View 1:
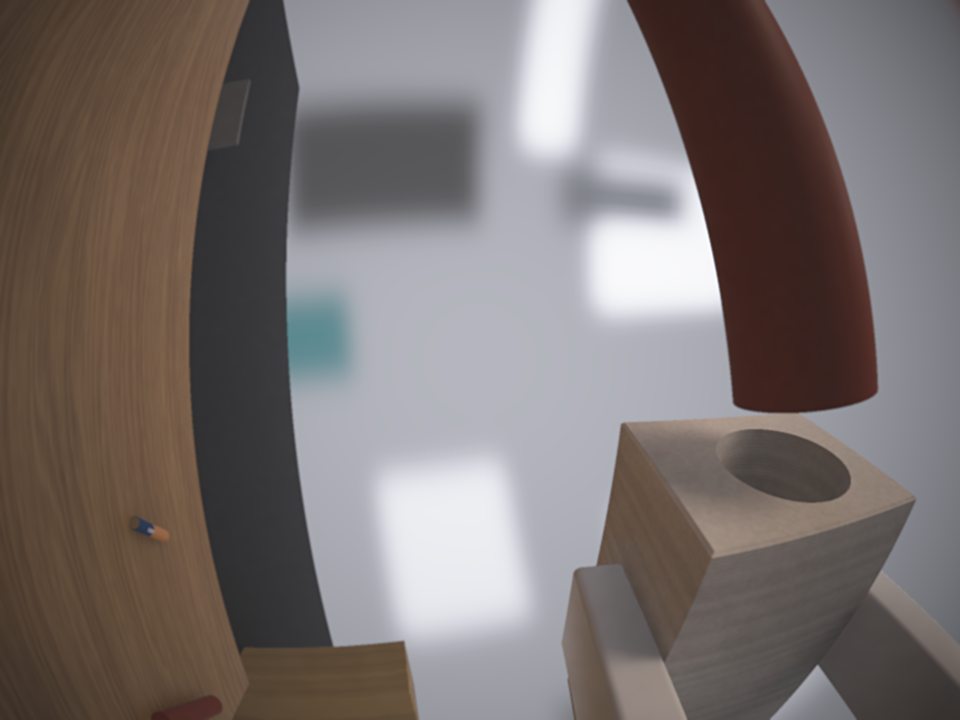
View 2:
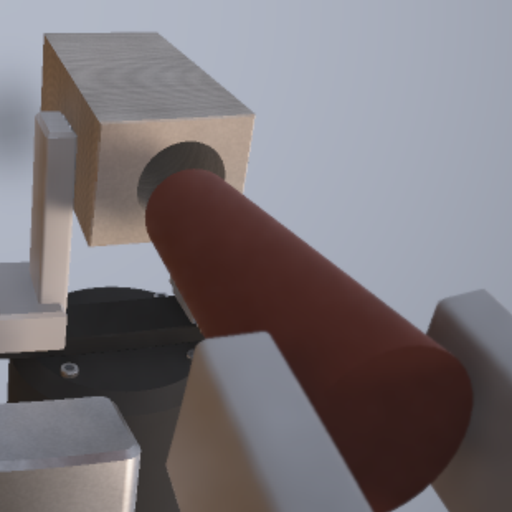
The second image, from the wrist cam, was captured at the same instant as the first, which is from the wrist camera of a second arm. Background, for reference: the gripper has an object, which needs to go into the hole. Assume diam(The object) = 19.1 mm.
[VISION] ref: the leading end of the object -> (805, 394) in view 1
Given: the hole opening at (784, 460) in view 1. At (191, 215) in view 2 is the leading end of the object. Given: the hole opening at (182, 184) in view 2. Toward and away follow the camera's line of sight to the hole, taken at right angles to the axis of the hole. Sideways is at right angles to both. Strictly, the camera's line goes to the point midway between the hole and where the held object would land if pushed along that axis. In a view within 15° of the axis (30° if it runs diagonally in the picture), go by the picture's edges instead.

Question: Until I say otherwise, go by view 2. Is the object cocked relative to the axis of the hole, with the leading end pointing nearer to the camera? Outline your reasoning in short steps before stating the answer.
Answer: If it were straight, the object would be seen about 37° from end-on
It's seen about 19° from end-on
Its tail end leans 37 - 19 = 18° nearer to the camera, so its leading end points further from the camera
Answer: no
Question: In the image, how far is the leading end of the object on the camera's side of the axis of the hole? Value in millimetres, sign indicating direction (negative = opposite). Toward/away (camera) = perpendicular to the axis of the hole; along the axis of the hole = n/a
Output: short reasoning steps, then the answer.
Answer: View 2: leading end at (191, 215), hole at (182, 184)
View 1: leading end at (805, 394), hole at (784, 460)
Let g be the gap along the axis, d the offset away from view 2's camera, and s the offset to the right in view 2
s ≈ -2.1 mm
In view 2 it looks 6.2 mm out along the axis: 0.56 g + 0.83 d + 0.01 s = 6.2
In view 1 it looks 8.3 mm out along the axis: 0.91 g - 0.05 d + 0.41 s = 8.3
Solving: g = 10.1 mm, d = 0.7 mm
Answer: -0.7
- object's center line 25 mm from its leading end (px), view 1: (771, 187)
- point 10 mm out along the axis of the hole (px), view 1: (803, 389)
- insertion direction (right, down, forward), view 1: [0.00, 0.96, 0.28]
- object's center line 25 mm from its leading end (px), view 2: (222, 251)
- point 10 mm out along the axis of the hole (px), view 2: (198, 206)
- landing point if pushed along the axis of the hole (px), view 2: (175, 192)
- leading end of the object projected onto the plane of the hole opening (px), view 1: (785, 468)
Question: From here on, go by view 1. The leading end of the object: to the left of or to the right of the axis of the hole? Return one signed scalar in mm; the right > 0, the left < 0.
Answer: 0.4
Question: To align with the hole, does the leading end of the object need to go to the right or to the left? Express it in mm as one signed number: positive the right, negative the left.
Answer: -0.4
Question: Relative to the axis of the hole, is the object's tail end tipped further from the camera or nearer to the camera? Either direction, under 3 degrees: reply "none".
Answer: further
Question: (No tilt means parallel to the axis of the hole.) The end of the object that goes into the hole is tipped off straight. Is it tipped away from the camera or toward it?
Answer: toward
